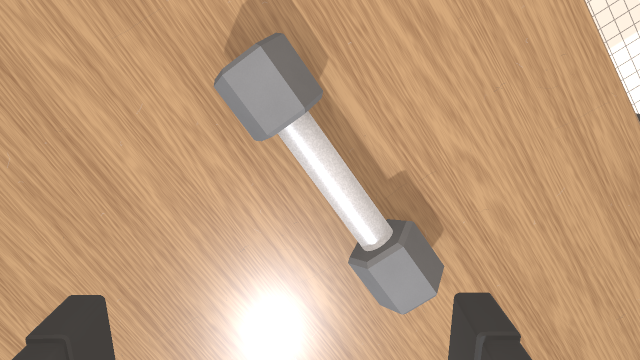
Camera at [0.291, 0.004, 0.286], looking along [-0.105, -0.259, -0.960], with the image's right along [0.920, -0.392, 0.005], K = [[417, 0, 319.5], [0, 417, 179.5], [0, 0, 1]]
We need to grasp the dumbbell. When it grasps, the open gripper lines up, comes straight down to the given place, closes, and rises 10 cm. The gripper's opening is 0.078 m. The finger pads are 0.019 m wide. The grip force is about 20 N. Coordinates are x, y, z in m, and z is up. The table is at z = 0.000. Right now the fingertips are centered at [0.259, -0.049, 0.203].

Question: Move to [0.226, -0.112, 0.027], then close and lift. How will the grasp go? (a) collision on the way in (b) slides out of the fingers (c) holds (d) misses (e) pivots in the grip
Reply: a

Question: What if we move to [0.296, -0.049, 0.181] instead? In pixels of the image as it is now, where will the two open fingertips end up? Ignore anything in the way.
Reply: [266, 238] and [550, 237]

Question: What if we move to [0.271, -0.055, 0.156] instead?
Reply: [215, 247] and [444, 246]

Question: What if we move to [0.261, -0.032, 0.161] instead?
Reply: [151, 207] and [396, 205]

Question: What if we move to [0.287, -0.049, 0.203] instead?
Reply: [220, 294] and [567, 292]

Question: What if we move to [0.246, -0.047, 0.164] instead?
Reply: [128, 266] and [369, 264]

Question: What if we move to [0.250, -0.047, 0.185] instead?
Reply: [109, 300] and [393, 298]

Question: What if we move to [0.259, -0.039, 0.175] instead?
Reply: [139, 245] and [409, 244]
